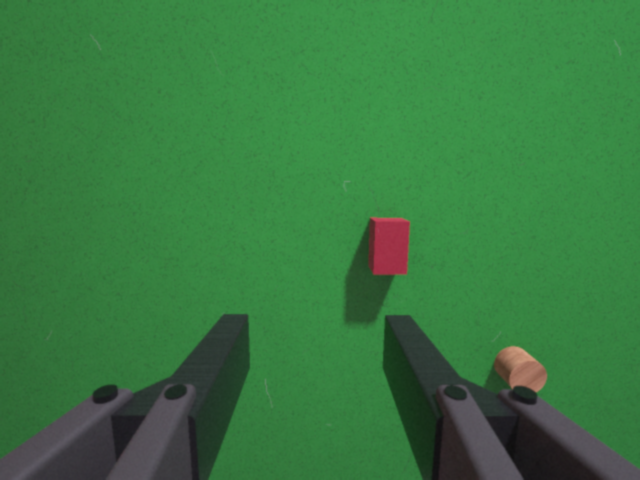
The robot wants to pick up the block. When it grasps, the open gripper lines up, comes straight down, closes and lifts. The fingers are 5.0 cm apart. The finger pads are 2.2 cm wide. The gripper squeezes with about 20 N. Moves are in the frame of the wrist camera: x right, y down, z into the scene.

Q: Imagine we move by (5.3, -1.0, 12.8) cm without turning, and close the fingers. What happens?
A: It's held firmly, and lifts cleanly.
